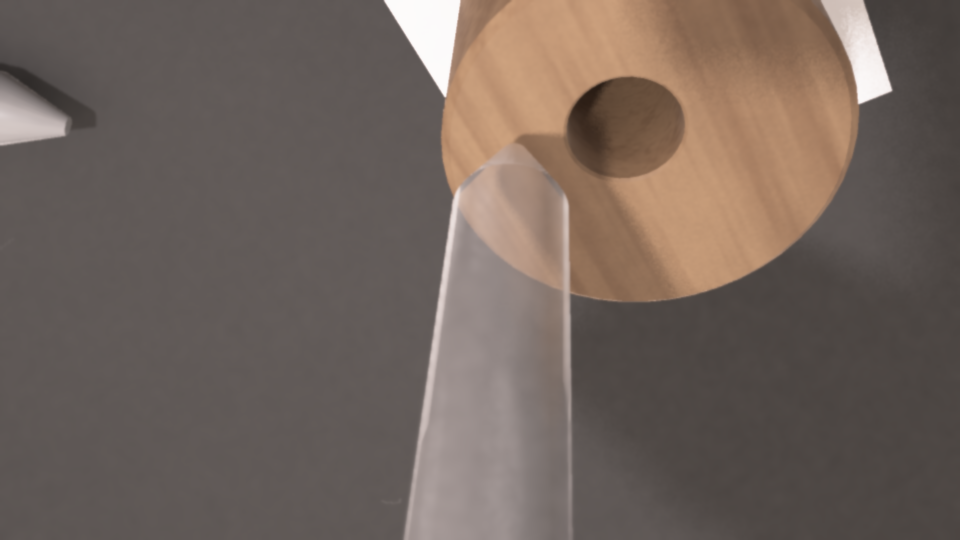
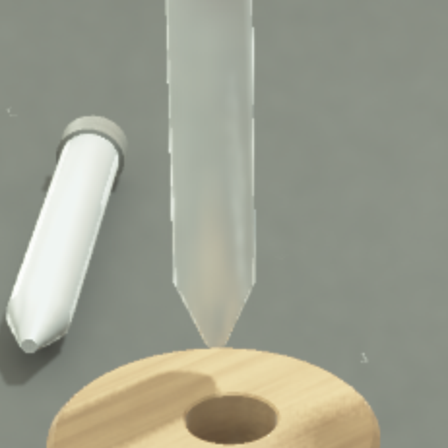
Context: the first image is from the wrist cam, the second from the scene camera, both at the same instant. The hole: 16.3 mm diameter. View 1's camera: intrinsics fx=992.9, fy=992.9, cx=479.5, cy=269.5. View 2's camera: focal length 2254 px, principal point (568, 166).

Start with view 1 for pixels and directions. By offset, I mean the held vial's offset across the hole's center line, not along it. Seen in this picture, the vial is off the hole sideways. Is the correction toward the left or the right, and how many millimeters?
Toward the right, 15.2 mm
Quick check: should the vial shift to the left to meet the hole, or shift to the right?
It should shift to the right.
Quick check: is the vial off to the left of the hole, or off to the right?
It's off to the left.
